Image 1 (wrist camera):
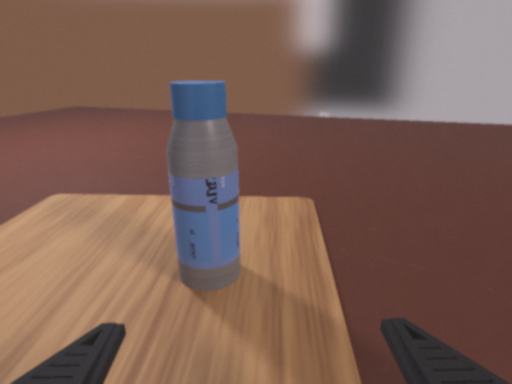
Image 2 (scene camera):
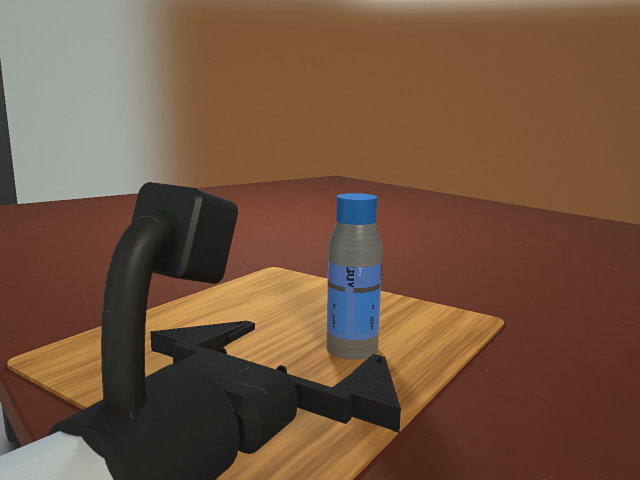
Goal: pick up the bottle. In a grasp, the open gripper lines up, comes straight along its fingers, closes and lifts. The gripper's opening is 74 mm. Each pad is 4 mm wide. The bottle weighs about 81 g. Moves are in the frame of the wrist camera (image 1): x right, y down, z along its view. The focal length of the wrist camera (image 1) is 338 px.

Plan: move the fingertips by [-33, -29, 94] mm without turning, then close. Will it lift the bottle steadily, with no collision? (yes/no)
yes
